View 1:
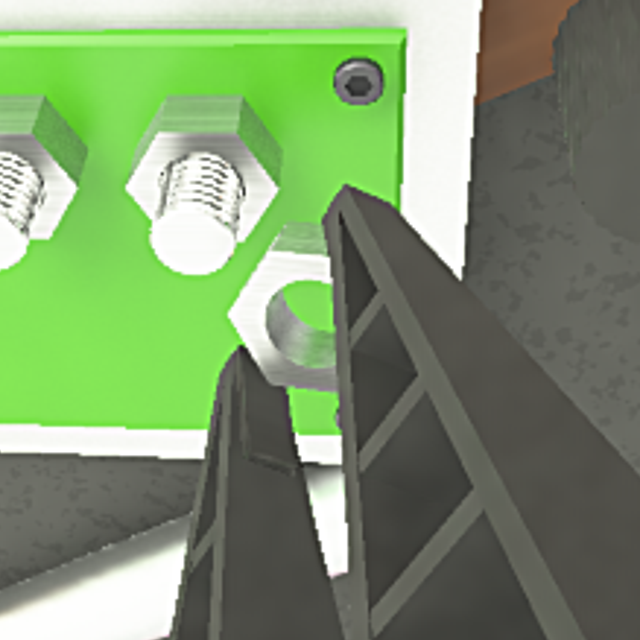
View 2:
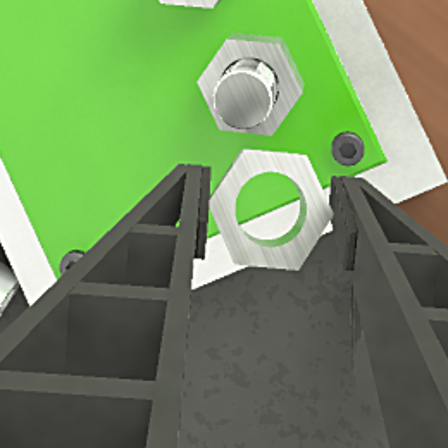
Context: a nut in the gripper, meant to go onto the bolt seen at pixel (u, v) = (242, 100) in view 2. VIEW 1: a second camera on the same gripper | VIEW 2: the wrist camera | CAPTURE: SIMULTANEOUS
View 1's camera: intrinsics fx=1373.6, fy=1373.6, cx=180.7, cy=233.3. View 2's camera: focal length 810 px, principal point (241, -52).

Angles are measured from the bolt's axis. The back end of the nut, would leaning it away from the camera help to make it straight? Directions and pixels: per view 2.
Yes

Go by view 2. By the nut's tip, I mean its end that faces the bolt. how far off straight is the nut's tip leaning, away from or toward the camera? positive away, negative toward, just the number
+16.8°

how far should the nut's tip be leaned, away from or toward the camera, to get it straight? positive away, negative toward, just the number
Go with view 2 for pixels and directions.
-16.8°

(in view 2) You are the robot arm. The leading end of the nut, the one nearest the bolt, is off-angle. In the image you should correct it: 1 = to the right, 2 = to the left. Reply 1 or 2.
1

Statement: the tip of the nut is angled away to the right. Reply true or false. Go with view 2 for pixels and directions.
false

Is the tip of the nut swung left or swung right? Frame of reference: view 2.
It's swung left.

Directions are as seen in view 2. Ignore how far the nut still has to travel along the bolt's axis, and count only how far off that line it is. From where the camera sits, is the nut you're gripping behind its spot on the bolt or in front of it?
Behind

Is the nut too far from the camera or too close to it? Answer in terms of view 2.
Too far from the camera, by 13 mm.

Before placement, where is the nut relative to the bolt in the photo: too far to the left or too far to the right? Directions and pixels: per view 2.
It's too far to the right.
